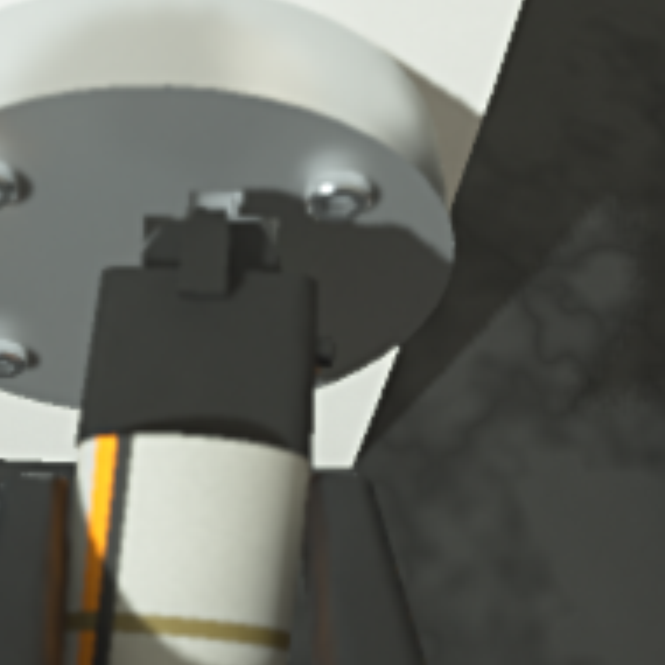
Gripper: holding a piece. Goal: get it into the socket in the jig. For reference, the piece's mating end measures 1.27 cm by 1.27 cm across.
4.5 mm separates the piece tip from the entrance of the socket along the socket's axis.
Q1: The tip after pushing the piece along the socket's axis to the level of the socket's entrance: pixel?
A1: (215, 188)
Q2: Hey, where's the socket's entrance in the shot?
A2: (210, 230)
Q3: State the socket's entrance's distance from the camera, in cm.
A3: 13.7 cm
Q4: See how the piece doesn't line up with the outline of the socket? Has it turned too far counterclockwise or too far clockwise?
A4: counterclockwise
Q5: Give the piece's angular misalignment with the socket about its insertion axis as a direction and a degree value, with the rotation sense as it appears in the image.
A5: anticlockwise 10 deg
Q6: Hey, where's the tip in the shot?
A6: (216, 225)
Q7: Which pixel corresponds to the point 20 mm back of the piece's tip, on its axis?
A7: (196, 428)
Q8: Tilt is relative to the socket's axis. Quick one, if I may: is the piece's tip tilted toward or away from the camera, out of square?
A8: Toward
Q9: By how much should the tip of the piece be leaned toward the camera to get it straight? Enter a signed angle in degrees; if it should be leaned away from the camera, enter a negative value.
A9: -12°
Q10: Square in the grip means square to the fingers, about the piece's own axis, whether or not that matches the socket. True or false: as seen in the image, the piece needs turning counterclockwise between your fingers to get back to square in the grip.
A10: False
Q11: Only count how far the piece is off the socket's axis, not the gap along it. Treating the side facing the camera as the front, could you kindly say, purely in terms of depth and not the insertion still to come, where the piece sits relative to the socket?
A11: In front of it
